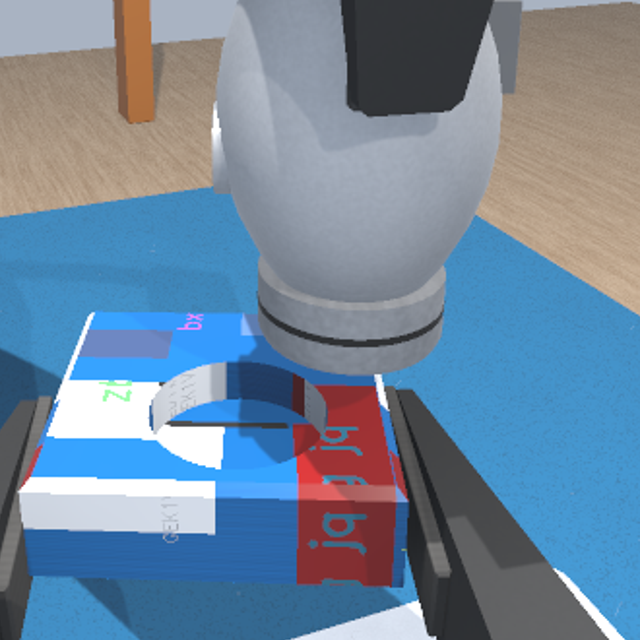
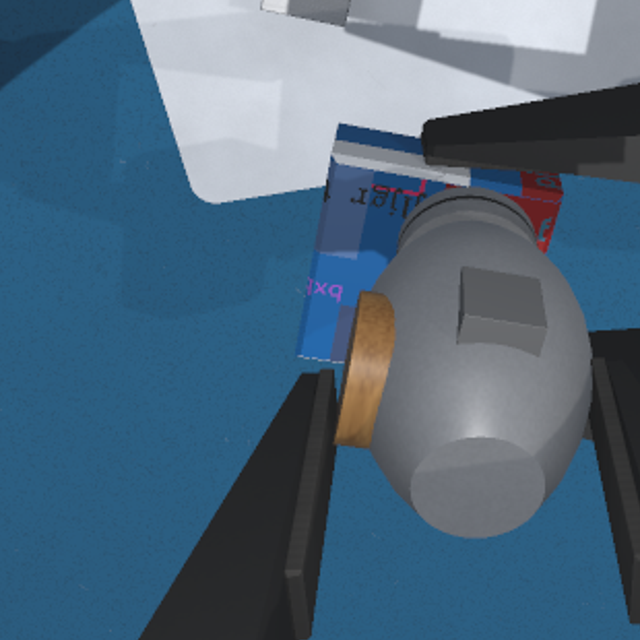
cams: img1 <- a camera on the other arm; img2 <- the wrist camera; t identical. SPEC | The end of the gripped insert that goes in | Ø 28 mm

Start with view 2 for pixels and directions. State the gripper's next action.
Shift the gripped insert 2.0 mm left and 17.2 mm farther from the camera. Then slide it straight in.
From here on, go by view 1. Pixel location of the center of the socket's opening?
(237, 410)
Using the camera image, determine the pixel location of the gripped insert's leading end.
(348, 327)
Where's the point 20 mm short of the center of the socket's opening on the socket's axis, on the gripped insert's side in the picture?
(236, 296)
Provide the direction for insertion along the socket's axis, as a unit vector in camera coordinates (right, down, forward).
[0.01, 0.96, 0.29]
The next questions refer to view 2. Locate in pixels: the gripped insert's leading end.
(467, 243)
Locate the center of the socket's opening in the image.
(458, 275)
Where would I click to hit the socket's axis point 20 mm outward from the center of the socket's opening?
(460, 333)
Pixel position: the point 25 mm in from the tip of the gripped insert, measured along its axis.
(470, 321)
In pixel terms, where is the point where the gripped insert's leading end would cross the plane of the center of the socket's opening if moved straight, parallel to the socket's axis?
(465, 208)
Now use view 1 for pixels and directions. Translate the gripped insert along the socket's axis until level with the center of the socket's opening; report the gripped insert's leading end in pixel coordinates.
(346, 404)
